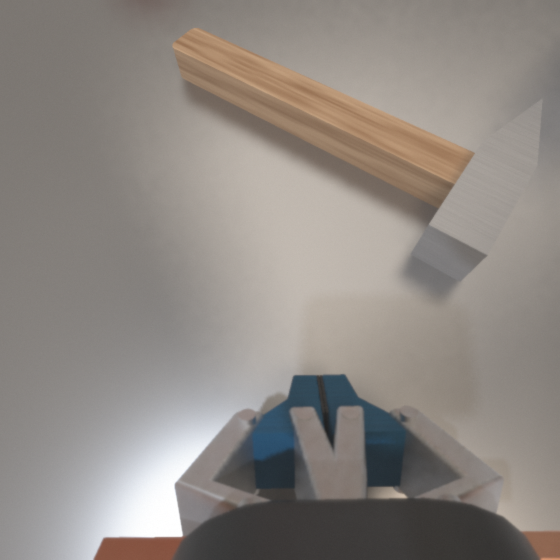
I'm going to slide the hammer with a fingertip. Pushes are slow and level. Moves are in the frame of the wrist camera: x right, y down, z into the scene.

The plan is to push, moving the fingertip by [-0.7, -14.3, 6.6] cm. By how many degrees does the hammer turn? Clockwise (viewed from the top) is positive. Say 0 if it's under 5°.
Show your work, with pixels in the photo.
The push goes from [319, 399] to [291, 77].
In the photo, it goes mostly up.
The center of mass is at [460, 183].
The push's line passes left of the center of mass.
Pushing up, left of the center of mass, turns it clockwise.
Answer: 16

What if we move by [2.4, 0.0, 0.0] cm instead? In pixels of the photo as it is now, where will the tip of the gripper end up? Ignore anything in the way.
[392, 399]

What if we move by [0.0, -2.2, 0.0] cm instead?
[319, 333]
